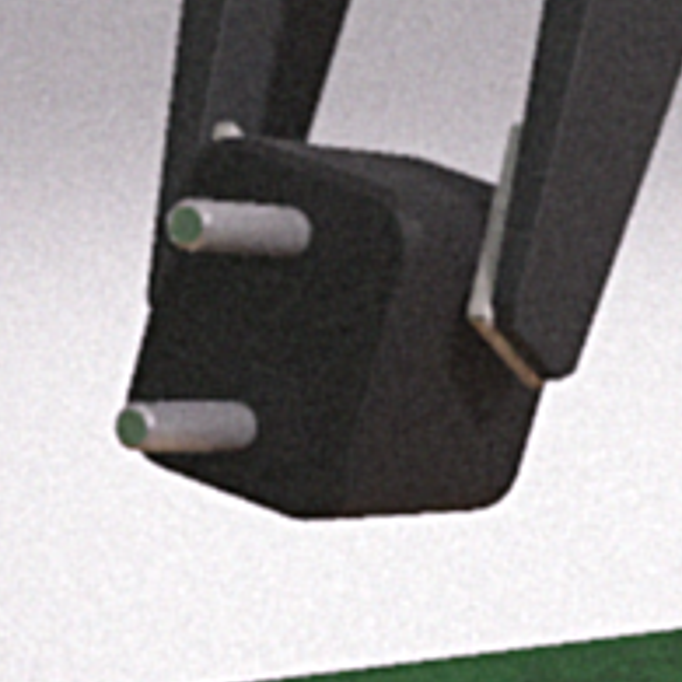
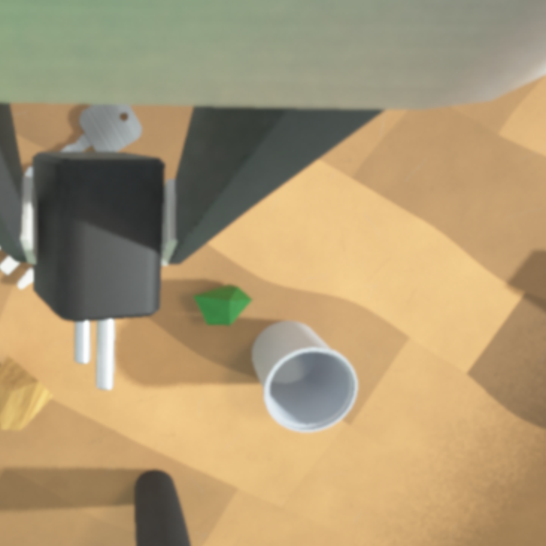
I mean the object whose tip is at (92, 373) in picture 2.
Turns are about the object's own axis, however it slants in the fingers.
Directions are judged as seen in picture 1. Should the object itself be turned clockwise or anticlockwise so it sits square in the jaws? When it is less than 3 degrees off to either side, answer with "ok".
Anticlockwise
